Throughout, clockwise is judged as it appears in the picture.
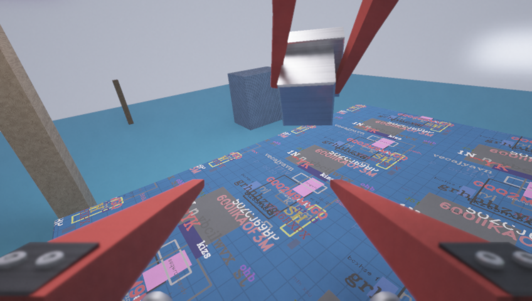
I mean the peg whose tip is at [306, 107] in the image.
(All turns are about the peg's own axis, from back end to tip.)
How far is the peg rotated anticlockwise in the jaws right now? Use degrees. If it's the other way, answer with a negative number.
16
